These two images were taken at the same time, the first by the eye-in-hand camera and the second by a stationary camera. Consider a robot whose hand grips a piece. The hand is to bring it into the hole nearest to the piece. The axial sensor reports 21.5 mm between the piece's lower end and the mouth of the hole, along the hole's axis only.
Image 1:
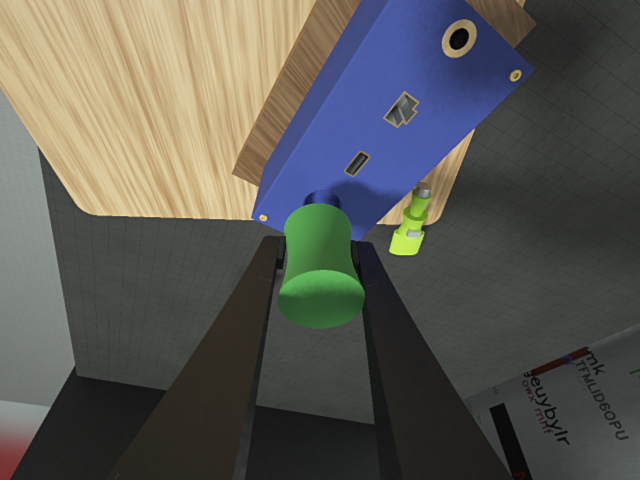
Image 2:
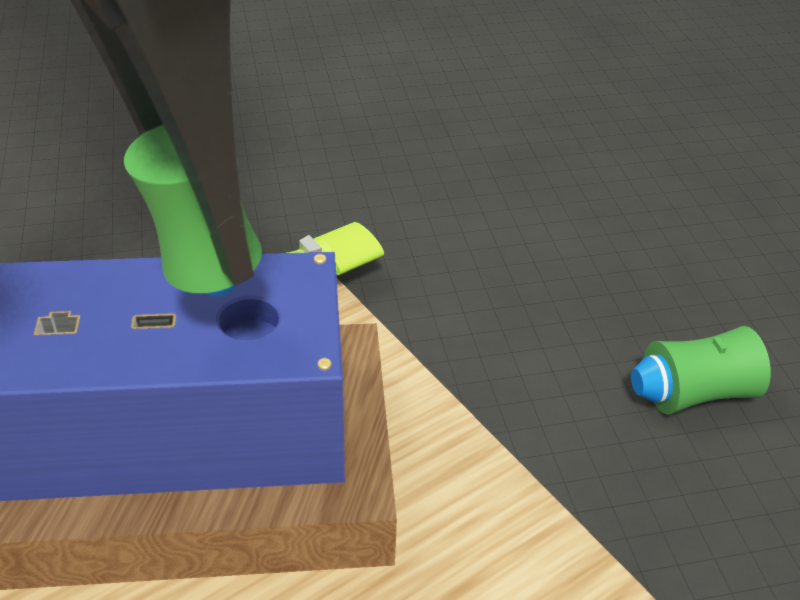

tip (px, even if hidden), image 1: (317, 218)
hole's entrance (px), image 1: (322, 206)
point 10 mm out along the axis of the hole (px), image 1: (322, 218)
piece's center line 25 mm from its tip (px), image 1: (319, 253)
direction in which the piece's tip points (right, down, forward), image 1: [-0.04, -0.62, 0.78]
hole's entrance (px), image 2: (248, 317)
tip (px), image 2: (220, 283)
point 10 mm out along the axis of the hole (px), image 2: (246, 294)
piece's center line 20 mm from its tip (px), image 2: (205, 234)
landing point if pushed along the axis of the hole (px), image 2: (226, 333)
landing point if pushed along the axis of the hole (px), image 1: (317, 191)

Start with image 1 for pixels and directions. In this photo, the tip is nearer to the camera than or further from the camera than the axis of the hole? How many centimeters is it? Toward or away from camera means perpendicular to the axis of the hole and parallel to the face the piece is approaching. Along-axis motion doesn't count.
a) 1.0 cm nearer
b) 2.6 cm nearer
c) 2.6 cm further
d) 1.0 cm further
a

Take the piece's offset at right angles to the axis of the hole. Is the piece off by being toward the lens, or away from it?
Toward the lens, 10 mm.

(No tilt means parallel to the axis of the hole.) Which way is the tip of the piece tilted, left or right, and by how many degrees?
Left, 3 degrees

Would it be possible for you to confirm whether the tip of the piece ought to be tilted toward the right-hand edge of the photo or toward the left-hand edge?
It ought to be tilted toward the right-hand edge.

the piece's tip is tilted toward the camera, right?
no

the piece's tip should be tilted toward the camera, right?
yes
